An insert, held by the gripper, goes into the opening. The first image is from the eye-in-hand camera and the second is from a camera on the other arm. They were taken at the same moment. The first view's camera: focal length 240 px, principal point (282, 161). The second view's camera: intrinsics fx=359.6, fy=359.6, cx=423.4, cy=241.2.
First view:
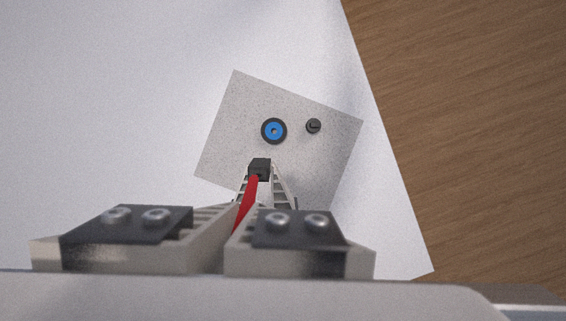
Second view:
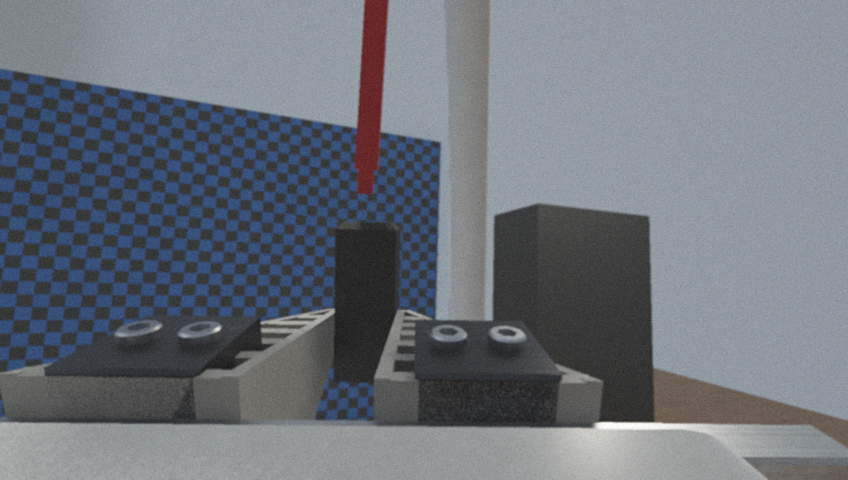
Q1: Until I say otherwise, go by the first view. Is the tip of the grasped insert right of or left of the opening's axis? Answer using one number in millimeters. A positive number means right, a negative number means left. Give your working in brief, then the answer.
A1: Tip at (254, 175), opening at (258, 174)
Gap along the axis ≈ 7.2 mm
Pushed straight in, it lands at (255, 173)
Its miss has a component of 3.0 px left
Scale that way ≈ 1.48 px/mm
Offset = 3.0 / 1.48 = 2.0 mm
Answer: -2.0
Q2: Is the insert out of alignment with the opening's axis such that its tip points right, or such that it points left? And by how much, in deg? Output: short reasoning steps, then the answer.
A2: Tip at (254, 175)
50 mm back along its center line: (247, 203)
If it were straight, that would be at (242, 202)
The difference has a component of 4.9 px right
At about 2.26 px/mm, that's 4.9 / 2.26 = 2.2 mm
Its tail end leans asin(2.2 / 50) = 3° that way, so its tip points left
Answer: 3° left
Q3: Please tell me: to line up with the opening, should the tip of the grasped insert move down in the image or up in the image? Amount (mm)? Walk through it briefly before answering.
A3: Tip at (254, 175), opening at (258, 174)
Gap along the axis ≈ 7.2 mm
Pushed straight in, it lands at (255, 173)
Its miss has a component of 1.6 px up in the image
Scale that way ≈ 1.44 px/mm
Offset = 1.6 / 1.44 = 1.1 mm
Answer: 1.1 mm down
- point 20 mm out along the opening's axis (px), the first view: (255, 182)
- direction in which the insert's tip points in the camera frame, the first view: [-0.06, -0.19, 0.98]
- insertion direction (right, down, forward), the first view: [-0.01, -0.18, 0.98]
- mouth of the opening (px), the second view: (371, 222)
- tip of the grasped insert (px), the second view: (365, 194)
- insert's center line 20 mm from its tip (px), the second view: (369, 114)
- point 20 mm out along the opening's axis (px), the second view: (373, 142)
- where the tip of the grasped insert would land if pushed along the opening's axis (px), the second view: (364, 222)
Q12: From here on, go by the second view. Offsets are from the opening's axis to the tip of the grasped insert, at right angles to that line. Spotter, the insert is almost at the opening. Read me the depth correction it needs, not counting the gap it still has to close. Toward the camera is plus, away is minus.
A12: +1.4 mm
